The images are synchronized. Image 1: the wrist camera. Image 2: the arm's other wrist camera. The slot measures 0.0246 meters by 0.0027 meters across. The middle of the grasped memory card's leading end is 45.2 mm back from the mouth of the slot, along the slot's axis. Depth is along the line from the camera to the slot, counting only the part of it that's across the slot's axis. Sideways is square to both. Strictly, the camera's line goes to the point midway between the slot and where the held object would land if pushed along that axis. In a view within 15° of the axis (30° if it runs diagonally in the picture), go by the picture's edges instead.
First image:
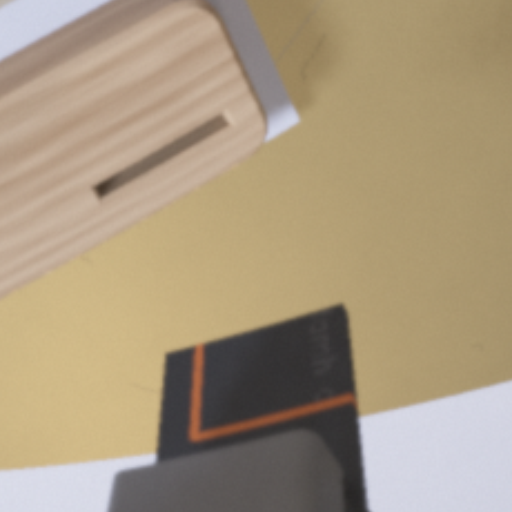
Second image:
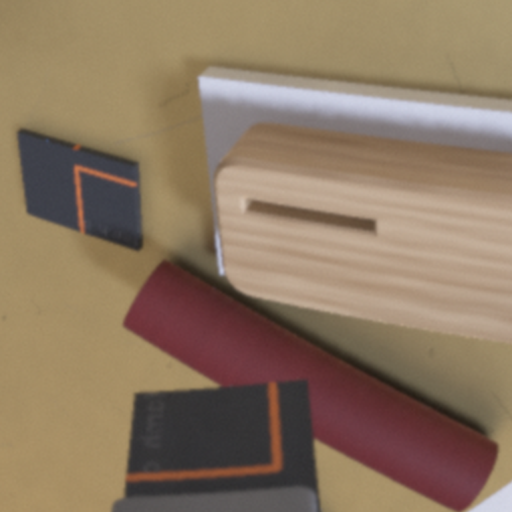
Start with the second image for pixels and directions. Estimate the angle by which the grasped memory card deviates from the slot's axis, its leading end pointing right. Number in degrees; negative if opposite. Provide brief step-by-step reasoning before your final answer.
Leading end at (221, 390)
10 mm back along its center line: (221, 445)
If it were straight, that would be at (189, 440)
The difference has a component of 28.6 px right
At about 7.62 px/mm, that's 28.6 / 7.62 = 3.8 mm
Its back end leans asin(3.8 / 10) = 22° that way, so its leading end points left
=> -22
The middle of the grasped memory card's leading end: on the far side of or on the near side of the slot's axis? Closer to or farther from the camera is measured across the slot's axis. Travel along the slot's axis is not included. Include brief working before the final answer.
The second image: leading end at (221, 390), slot at (307, 216)
The first image: leading end at (255, 333), slot at (163, 156)
Let g be the gap along the axis, d the offset away from the second image's camera, and s the offset to the right in the second image
s ≈ 2.9 mm
In the second image it looks 27.1 mm out along the axis: 0.65 g + 0.76 d - 0.01 s = 27.1
In the first image it looks 25.0 mm out along the axis: 0.54 g - 0.71 d - 0.45 s = 25.0
Solving: g = 45.0 mm, d = -2.8 mm
=> near side
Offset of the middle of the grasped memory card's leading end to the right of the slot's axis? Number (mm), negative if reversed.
2.9
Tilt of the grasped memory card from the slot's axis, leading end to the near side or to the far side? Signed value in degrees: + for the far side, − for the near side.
11
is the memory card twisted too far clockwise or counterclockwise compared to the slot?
counterclockwise
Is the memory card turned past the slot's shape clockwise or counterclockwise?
counterclockwise
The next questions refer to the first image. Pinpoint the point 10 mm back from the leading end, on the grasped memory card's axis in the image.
(255, 393)
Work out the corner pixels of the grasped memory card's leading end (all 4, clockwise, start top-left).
(165, 351), (342, 301), (348, 312), (172, 361)
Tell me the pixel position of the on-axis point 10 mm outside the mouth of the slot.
(184, 184)
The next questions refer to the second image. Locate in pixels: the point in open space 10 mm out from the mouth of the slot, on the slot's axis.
(287, 249)
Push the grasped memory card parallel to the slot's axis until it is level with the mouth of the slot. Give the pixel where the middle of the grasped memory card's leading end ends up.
(327, 214)
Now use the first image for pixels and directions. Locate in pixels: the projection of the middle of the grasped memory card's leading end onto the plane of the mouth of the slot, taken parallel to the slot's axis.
(146, 174)
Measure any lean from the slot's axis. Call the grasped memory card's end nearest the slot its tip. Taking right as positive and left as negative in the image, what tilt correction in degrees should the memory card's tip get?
-24°
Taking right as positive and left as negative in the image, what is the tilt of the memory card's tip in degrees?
24°
